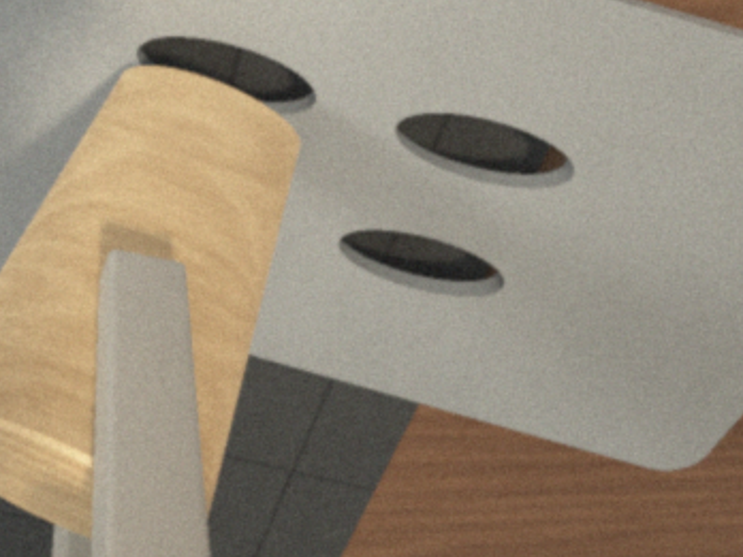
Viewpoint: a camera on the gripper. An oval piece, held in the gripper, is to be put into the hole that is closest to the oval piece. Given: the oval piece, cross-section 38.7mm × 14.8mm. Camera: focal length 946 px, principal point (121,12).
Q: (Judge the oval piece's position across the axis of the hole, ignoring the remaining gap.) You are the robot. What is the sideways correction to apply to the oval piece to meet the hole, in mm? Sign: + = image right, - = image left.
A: +3.1 mm
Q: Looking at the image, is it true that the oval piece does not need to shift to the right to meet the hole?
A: No
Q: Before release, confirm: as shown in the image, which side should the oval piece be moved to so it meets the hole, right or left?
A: Right
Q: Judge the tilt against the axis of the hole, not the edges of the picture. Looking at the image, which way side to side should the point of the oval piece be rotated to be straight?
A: Left
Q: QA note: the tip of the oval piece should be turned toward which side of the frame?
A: Left
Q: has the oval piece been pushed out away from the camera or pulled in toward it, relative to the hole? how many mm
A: pushed out away from the camera, 2.4 mm
